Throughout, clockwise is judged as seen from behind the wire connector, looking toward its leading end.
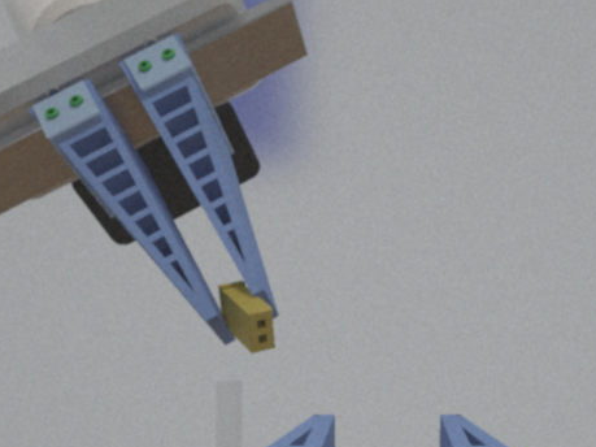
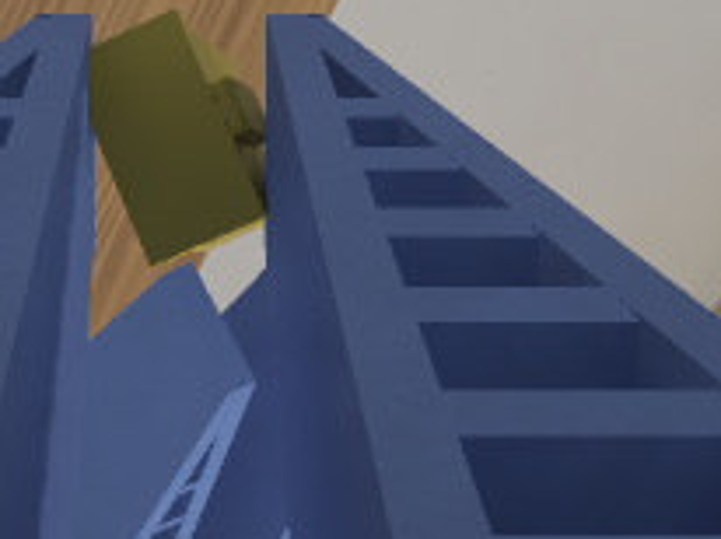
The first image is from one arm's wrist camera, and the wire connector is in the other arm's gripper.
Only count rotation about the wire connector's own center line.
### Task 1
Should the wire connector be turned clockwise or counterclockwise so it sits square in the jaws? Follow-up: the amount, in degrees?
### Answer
24° clockwise
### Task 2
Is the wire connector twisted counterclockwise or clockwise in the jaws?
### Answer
counterclockwise
